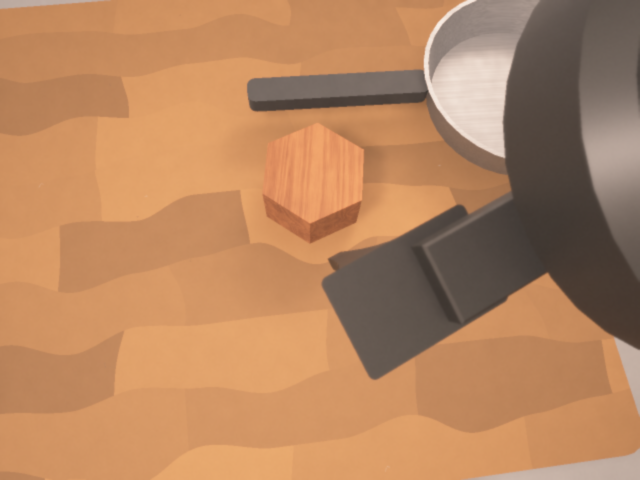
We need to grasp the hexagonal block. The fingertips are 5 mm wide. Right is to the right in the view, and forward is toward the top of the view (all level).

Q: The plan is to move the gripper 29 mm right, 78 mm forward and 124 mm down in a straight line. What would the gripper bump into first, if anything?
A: Nothing
